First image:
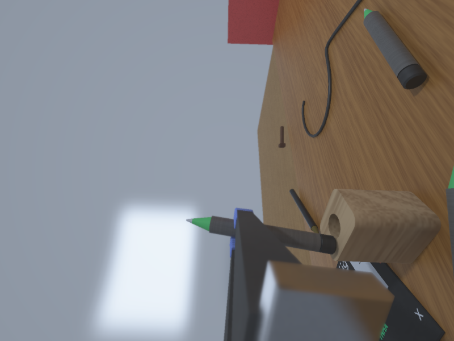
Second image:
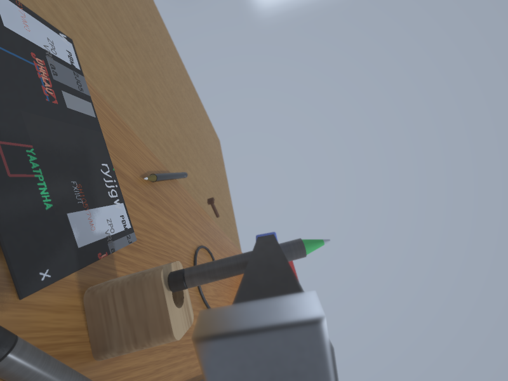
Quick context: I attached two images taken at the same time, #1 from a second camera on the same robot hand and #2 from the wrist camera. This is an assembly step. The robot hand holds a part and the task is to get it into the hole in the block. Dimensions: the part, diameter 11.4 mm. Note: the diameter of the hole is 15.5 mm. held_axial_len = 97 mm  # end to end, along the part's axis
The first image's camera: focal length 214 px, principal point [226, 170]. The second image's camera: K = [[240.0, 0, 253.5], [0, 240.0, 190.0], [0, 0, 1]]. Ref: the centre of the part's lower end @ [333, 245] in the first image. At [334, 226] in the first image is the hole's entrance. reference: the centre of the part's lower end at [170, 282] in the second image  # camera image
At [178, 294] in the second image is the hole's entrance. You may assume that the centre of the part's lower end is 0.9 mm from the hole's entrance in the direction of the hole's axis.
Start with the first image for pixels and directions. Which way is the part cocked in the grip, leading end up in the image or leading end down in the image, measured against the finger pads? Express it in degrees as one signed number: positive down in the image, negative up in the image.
-1

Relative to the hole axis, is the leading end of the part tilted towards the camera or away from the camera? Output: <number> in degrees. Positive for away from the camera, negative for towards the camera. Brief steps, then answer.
If it were straight, the part would be seen about 64° from end-on
It's seen about 69° from end-on
Its rear end leans 69 - 64 = 5° away from the camera, so its leading end points towards the camera
So: -5

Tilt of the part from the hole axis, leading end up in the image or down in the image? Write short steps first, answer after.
Leading end at [333, 245]
50 mm back along its center line: [254, 231]
If it were straight, that would be at [254, 242]
The difference has a component of 10.7 px up in the image
At about 1.62 px/mm, that's 10.7 / 1.62 = 6.6 mm
Its rear end leans asin(6.6 / 50) = 8° that way, so its leading end points down in the image
So: down

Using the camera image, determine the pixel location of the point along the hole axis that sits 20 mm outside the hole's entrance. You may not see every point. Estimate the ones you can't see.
[302, 224]

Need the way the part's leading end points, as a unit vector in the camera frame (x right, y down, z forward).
[0.98, 0.14, -0.11]

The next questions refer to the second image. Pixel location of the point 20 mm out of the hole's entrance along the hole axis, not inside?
[209, 285]

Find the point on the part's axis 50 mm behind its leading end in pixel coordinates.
[255, 260]

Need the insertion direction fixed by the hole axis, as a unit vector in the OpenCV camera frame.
[-0.96, 0.28, 0.05]

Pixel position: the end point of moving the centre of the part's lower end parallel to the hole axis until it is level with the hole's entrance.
[169, 283]

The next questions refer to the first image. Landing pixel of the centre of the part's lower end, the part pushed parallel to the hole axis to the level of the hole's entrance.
[334, 245]

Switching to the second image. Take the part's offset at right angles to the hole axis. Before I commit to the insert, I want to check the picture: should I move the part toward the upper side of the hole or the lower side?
Move it toward the lower side in the picture.

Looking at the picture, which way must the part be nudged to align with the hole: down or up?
Down
